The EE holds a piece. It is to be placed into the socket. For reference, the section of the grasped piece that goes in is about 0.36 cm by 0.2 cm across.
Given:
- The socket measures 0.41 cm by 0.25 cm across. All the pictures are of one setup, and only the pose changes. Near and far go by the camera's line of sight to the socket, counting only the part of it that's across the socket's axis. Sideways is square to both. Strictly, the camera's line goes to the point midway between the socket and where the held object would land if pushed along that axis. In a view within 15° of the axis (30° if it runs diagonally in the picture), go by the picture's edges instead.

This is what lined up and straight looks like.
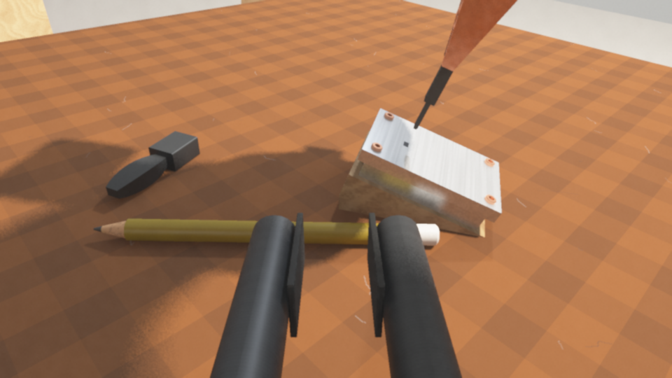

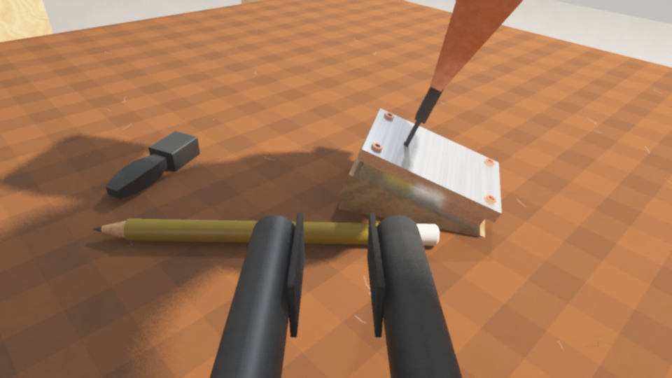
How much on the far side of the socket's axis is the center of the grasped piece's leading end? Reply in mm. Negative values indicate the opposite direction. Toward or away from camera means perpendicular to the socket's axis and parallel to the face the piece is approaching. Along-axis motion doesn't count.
0.2
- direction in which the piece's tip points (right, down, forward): [-0.33, 0.72, 0.61]

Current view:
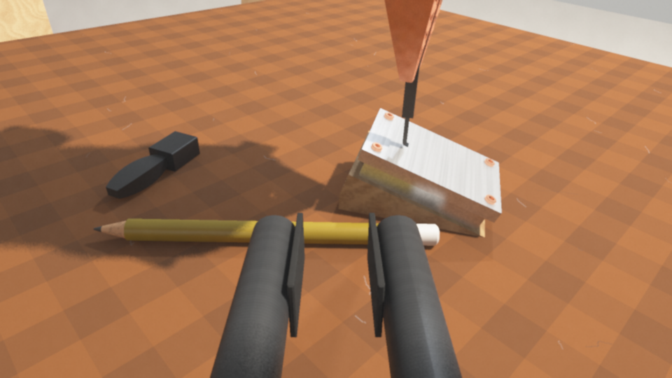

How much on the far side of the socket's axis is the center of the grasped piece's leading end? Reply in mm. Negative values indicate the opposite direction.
-3.3
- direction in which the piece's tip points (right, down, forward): [-0.01, 0.81, 0.59]

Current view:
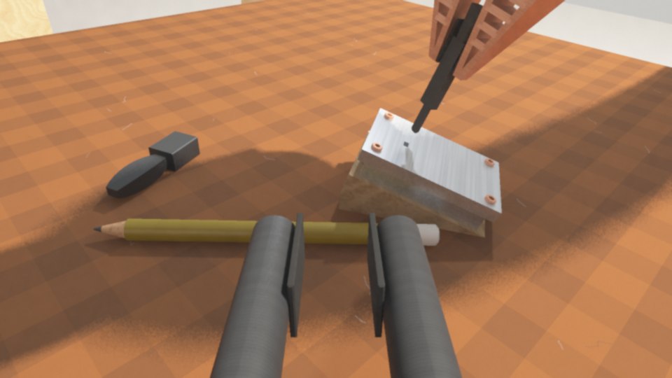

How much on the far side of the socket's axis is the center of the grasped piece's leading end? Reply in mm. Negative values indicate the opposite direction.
3.1
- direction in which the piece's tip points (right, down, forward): [-0.33, 0.73, 0.60]

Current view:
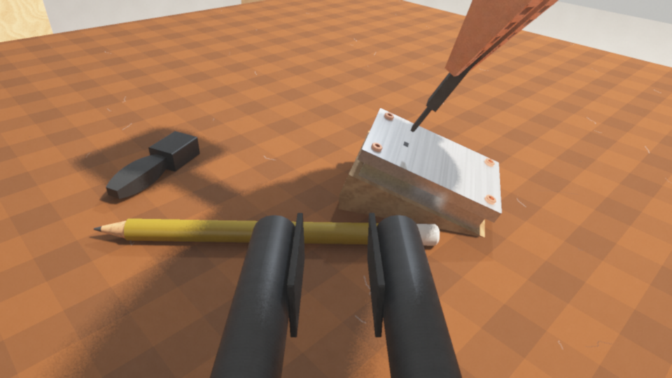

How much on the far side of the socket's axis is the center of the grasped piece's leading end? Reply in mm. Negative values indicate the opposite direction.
-5.4
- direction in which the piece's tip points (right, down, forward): [-0.47, 0.63, 0.62]

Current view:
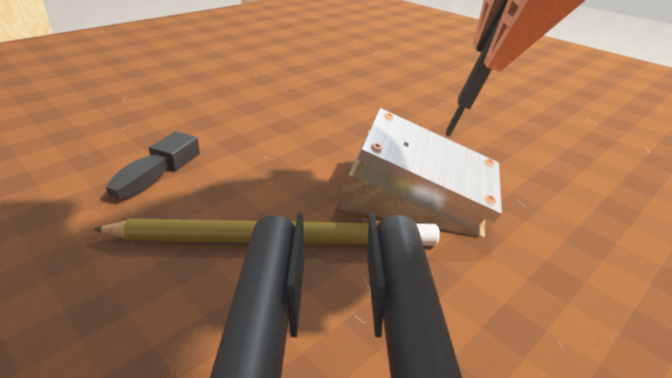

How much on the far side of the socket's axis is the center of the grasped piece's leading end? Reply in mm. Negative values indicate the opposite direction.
-18.6
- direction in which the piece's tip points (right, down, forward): [-0.28, 0.73, 0.62]

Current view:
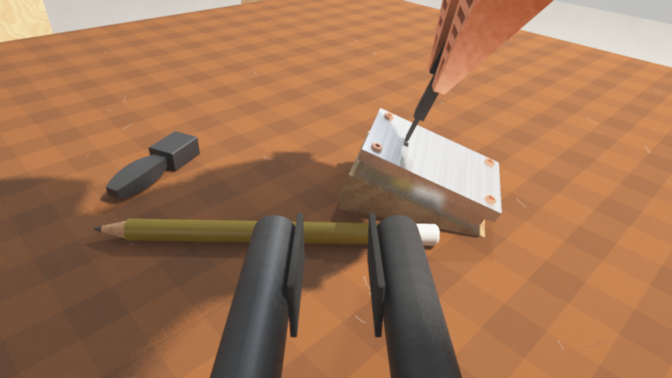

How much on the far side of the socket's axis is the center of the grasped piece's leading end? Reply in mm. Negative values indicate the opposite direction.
3.4
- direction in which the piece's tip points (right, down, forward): [-0.29, 0.67, 0.68]
